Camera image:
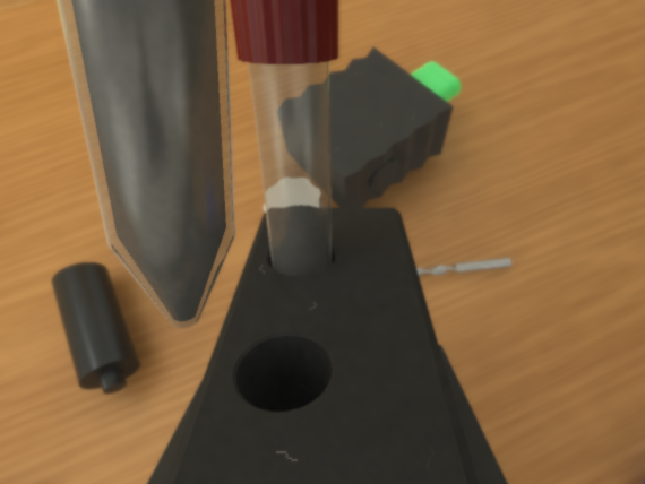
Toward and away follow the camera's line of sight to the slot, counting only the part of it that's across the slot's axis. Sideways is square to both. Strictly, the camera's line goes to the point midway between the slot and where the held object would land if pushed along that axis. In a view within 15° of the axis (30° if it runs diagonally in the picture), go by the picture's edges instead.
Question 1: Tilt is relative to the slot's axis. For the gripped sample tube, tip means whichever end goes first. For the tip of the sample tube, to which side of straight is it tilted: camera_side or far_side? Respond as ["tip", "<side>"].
["tip", "camera_side"]
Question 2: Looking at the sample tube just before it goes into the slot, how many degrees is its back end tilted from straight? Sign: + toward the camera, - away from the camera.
-4°
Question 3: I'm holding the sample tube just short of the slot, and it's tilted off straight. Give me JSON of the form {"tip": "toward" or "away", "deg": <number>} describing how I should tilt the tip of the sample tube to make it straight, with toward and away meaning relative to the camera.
{"tip": "away", "deg": 4}
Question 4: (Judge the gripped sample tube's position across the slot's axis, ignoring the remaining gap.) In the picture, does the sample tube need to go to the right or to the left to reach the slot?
It needs to go to the right.
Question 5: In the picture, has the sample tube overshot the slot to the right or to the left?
It has overshot to the left.
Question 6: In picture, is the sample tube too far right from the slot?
No
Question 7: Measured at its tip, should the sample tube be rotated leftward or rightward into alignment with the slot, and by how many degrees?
Rightward, 7°
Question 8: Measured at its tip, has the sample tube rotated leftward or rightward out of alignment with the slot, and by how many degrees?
Leftward, 7°
